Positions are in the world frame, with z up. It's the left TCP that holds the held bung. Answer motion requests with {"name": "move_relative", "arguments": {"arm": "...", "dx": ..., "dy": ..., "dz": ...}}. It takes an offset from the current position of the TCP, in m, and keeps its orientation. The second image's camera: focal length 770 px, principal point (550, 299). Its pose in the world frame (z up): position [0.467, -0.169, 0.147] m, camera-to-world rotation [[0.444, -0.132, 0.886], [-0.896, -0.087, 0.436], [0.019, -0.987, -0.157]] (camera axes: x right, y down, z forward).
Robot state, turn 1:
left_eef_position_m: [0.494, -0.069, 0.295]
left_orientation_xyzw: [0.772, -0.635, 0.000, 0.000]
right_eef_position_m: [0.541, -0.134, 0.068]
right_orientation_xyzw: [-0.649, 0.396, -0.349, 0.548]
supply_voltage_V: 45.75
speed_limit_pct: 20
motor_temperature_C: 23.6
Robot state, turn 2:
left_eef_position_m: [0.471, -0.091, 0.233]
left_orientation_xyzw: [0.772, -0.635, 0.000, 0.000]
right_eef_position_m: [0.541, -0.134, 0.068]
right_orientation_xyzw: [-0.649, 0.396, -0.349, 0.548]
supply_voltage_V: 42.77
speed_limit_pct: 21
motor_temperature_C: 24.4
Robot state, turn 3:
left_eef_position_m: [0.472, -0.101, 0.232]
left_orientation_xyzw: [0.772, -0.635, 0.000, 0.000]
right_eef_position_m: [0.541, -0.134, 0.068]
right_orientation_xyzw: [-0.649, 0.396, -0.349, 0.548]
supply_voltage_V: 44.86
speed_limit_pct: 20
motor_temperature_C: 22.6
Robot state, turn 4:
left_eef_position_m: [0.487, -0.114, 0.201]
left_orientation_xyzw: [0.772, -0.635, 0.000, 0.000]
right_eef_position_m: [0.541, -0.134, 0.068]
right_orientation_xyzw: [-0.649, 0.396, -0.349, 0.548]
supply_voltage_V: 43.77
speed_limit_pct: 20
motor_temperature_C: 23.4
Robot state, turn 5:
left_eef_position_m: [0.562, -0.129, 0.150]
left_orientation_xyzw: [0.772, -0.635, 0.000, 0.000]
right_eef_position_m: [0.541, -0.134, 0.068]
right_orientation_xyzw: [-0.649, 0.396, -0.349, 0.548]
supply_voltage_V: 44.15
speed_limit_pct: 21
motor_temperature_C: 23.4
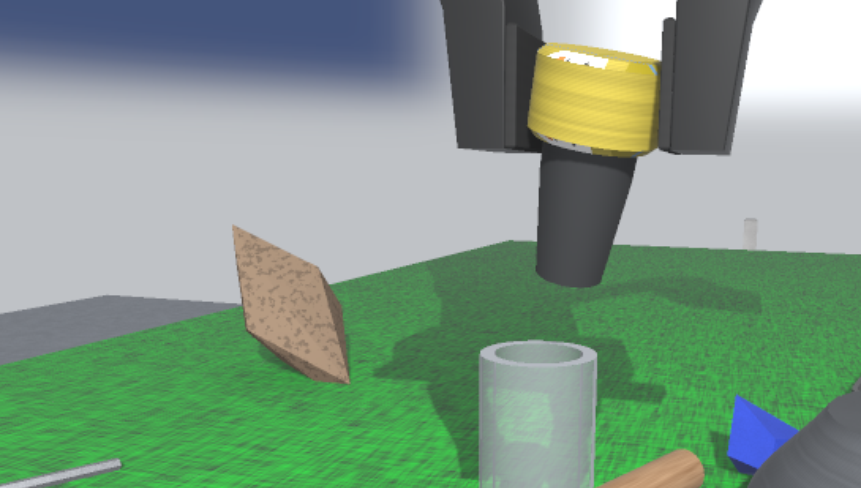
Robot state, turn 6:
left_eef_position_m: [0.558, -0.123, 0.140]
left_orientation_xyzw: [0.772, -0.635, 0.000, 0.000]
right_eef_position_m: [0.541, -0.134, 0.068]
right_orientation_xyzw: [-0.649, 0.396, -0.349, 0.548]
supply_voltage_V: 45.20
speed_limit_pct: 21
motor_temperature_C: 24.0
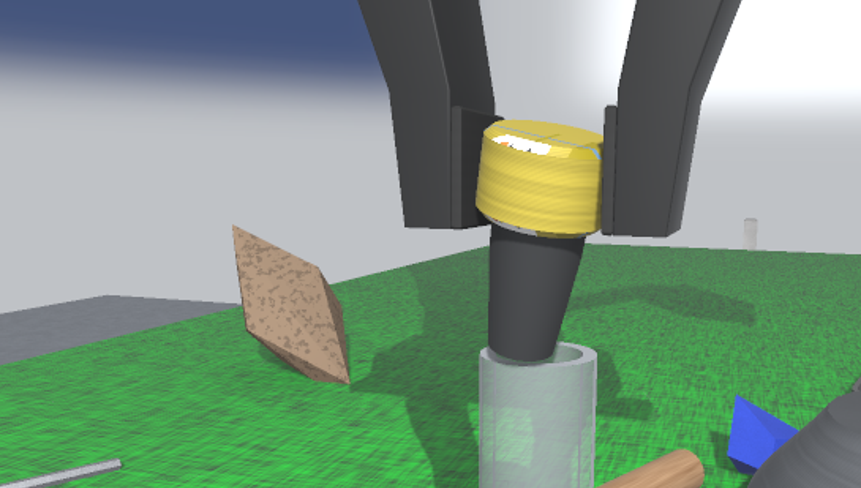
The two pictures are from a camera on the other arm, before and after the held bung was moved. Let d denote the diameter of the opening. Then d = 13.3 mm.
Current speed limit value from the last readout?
21%
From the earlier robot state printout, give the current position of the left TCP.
[0.558, -0.123, 0.140]
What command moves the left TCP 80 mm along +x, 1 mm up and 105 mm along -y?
{"name": "move_relative", "arguments": {"arm": "left", "dx": 0.080, "dy": -0.105, "dz": 0.001}}
